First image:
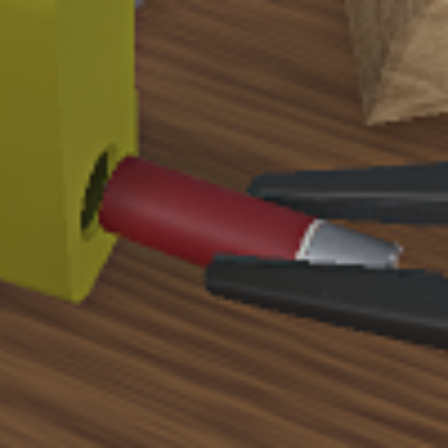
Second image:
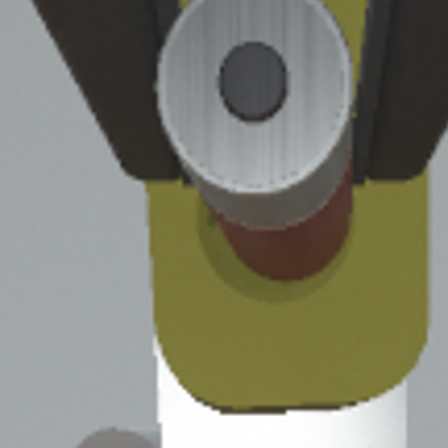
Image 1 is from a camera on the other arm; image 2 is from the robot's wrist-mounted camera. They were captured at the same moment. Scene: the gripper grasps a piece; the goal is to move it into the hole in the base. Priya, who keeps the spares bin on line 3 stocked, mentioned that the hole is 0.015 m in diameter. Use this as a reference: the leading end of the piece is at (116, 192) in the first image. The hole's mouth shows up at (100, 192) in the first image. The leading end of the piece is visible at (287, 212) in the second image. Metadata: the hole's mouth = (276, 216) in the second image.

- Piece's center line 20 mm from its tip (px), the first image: (221, 229)
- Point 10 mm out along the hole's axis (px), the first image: (153, 208)
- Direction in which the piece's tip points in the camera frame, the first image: [-0.92, -0.26, 0.28]
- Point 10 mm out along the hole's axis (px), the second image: (279, 199)
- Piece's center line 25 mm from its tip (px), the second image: (274, 162)
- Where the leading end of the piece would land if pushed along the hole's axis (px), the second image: (286, 216)
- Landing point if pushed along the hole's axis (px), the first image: (102, 188)
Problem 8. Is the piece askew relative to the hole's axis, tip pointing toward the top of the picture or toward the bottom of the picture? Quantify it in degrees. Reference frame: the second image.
0°
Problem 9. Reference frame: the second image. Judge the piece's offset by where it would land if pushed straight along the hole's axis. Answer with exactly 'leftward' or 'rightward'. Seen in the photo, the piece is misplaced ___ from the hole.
rightward
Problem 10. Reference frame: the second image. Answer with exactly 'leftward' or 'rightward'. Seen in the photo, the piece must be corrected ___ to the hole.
leftward
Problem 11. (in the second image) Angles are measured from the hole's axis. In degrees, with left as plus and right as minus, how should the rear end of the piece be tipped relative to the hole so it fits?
-5°
